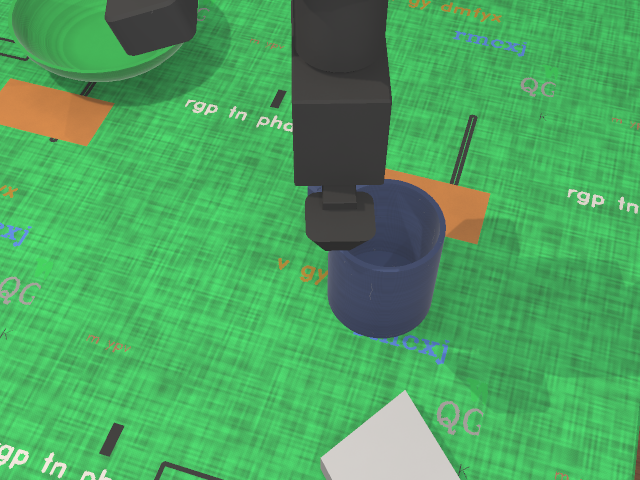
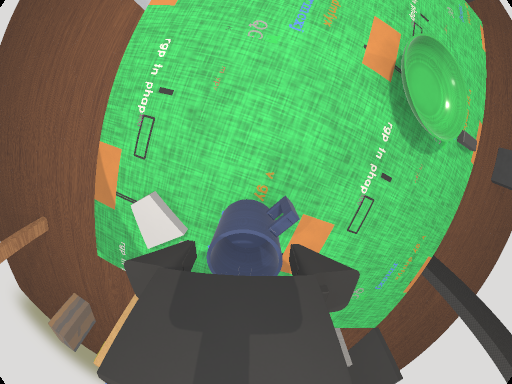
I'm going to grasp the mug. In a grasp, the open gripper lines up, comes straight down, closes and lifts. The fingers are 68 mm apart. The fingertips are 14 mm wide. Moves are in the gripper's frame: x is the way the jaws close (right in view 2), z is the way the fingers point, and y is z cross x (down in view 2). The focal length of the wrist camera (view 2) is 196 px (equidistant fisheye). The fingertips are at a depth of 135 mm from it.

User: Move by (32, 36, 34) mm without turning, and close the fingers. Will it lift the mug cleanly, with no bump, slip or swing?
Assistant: Yes

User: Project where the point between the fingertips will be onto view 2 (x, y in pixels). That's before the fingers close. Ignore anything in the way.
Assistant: (278, 263)
